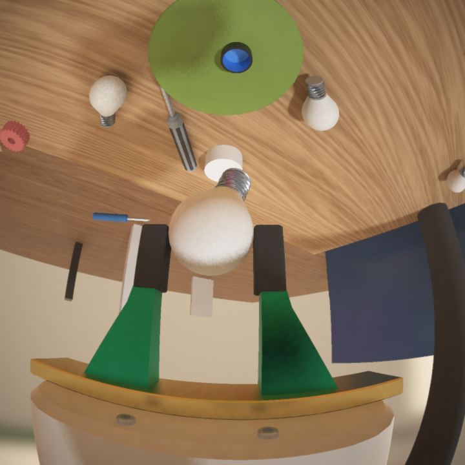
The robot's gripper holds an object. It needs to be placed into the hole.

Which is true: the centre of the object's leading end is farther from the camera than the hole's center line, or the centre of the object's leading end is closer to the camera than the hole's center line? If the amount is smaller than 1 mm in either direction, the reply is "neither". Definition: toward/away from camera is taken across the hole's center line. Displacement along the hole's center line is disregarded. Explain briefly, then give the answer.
Leading end at (236, 179), hole at (236, 60)
Gap along the axis ≈ 69.3 mm
Pushed straight in, it lands at (236, 95)
Its miss has a component of 34.6 px farther from the camera
Scale that way ≈ 1.37 px/mm
Offset = 34.6 / 1.37 = 25.3 mm
Answer: farther
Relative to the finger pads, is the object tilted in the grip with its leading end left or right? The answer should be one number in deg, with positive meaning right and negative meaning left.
16
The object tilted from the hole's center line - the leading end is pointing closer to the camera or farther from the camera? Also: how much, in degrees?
farther, 15 deg
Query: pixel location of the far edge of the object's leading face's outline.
(235, 190)
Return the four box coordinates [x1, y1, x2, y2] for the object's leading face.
[222, 167, 251, 191]
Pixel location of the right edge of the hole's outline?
(250, 60)
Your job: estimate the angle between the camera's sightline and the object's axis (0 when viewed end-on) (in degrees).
41 deg
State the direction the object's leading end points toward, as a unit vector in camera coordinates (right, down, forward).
[0.30, -0.76, 0.58]
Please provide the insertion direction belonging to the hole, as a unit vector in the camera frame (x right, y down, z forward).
[0.02, -0.92, 0.38]
